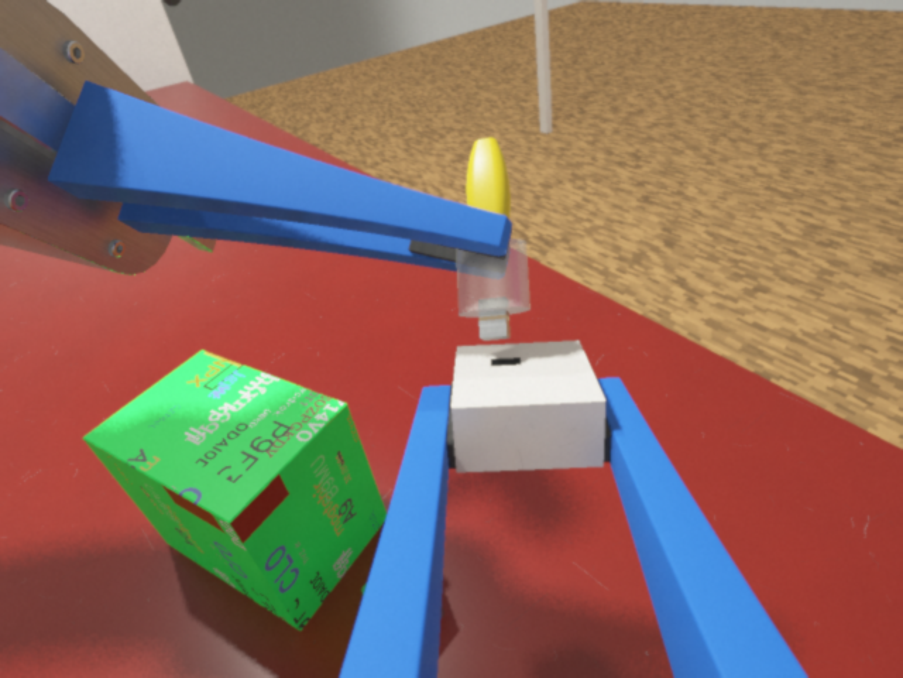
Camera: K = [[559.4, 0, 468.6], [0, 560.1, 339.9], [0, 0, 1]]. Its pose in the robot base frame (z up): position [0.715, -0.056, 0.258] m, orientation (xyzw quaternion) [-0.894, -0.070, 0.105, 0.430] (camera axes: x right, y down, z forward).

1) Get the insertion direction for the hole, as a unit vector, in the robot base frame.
[0.00, -0.28, -0.96]
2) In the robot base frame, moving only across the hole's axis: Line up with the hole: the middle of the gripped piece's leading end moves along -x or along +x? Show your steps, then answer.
Move right ≈ 2.3 mm, along [0.98, 0.20, -0.06]
Move to the far side ≈ -0.2 mm, along [-0.21, 0.94, -0.28]
x: 2.3 × 0.98 + -0.2 × -0.21 = 2.3 mm
Answer: +x
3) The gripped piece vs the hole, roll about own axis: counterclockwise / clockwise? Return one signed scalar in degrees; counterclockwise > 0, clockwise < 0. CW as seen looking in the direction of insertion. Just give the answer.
-14
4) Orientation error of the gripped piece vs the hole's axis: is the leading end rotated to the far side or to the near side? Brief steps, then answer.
If it were straight, the gripped piece would be seen about 68° from end-on
It's seen about 99° from end-on
Its back end leans 99 - 68 = 31° to the far side, so its leading end points to the near side
Answer: near side
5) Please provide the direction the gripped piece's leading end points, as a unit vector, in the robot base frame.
[0.11, -0.73, -0.68]
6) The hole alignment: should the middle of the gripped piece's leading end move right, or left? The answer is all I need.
right
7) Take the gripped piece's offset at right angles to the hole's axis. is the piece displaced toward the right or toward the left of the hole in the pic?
toward the left
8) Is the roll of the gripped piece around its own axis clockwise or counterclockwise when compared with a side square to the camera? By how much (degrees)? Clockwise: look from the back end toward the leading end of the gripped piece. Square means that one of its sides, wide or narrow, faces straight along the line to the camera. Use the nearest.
clockwise, 14°
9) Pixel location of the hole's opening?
(505, 361)
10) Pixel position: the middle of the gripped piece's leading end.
(495, 338)
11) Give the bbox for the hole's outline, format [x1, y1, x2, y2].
[490, 357, 521, 366]
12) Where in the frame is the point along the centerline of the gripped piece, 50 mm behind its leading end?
(486, 143)
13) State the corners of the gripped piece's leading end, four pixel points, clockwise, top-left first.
(479, 338), (506, 336), (510, 338), (484, 340)
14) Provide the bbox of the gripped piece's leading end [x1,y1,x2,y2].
[479, 336, 510, 340]
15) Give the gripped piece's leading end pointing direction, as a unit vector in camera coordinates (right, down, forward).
[0.04, 0.99, -0.16]
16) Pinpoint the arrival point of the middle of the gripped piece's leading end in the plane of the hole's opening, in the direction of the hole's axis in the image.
(496, 362)
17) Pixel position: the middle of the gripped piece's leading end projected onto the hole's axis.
(504, 338)
